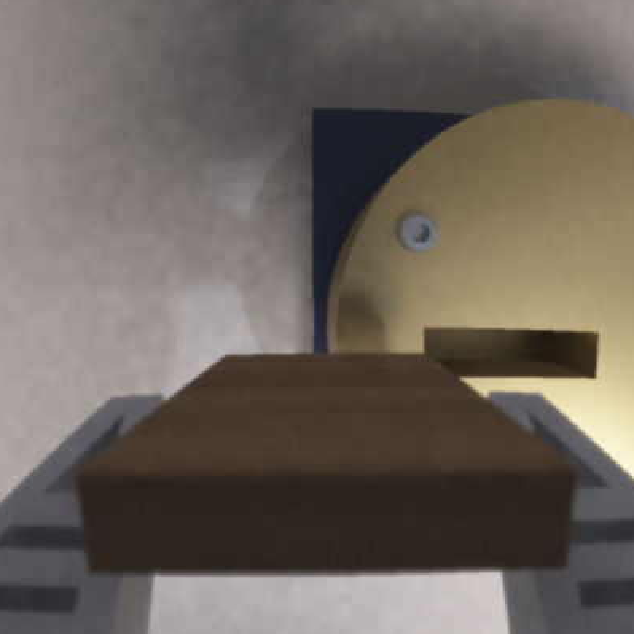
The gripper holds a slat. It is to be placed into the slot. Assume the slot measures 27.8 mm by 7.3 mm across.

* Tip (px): (325, 374)
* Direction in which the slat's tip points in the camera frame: [-0.02, -0.28, 0.96]
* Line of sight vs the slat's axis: 8°
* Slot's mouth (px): (514, 353)
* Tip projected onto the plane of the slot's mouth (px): (322, 367)
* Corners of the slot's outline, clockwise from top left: (423, 327), (599, 332), (596, 378), (423, 377)

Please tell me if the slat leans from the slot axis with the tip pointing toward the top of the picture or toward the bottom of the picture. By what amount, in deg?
0°

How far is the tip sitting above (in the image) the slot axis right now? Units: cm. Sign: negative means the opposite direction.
-0.22

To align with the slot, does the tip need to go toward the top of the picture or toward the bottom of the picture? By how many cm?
0.22 cm up
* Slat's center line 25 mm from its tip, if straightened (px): (339, 411)
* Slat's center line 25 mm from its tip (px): (325, 410)
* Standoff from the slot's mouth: 0.74 cm

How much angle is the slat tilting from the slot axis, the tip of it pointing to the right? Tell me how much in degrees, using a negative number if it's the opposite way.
3

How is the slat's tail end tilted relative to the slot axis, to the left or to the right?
Left
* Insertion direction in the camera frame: [-0.07, -0.28, 0.96]
